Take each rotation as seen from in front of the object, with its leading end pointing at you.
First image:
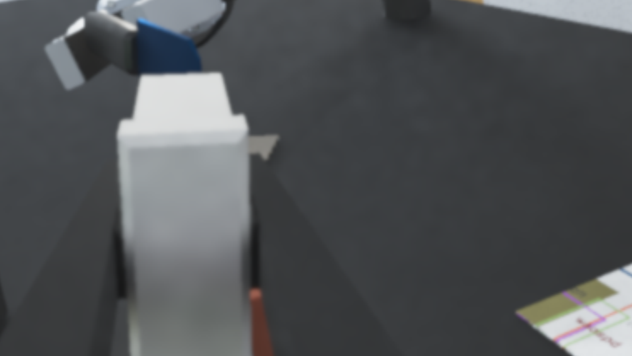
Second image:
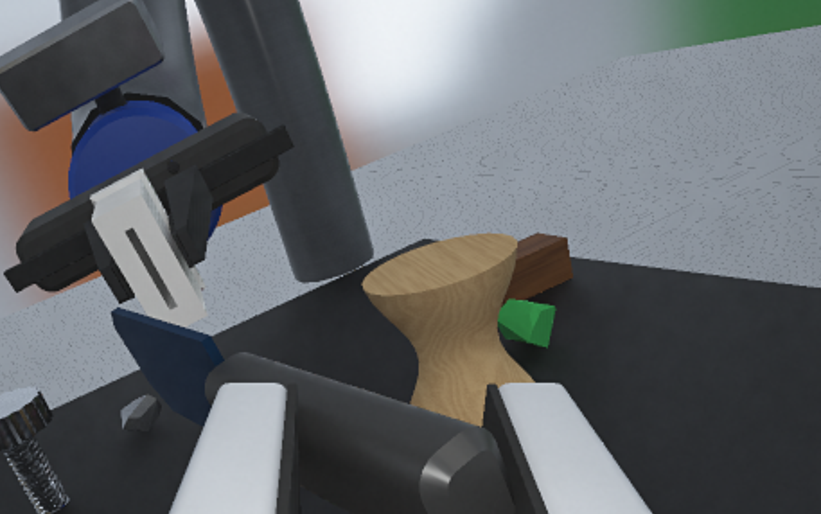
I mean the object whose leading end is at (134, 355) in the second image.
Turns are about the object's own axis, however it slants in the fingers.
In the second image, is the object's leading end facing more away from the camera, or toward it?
Away

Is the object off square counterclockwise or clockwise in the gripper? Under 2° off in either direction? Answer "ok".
Clockwise
